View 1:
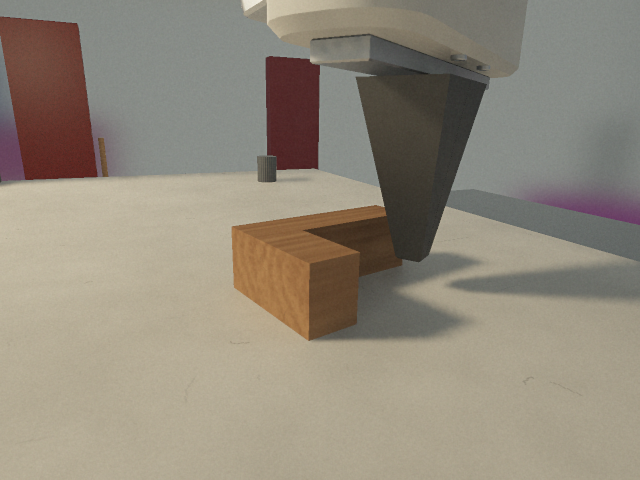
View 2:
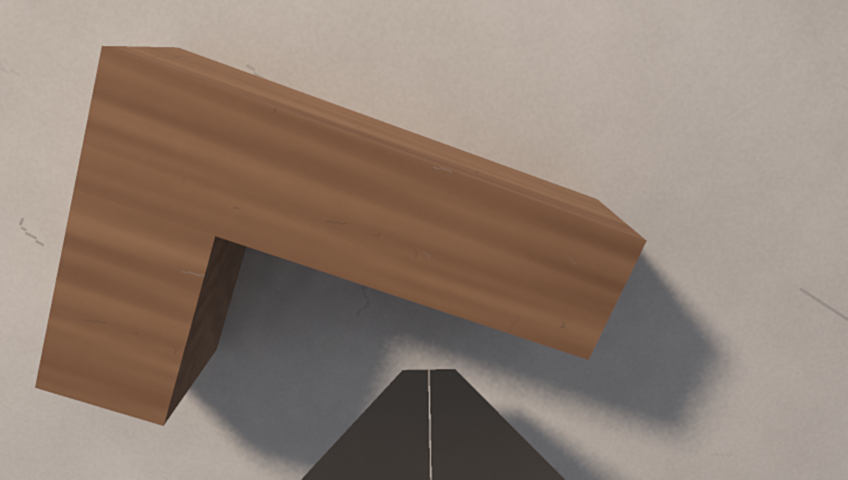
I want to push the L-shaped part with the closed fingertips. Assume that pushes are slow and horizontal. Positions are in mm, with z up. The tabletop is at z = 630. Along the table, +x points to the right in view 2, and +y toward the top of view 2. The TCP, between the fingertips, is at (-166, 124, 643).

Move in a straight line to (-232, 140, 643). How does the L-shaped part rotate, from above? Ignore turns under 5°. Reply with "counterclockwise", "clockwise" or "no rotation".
clockwise

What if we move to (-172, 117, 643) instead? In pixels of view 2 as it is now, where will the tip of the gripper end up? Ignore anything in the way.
(395, 426)

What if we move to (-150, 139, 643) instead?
(521, 315)

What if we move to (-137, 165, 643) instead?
(611, 172)
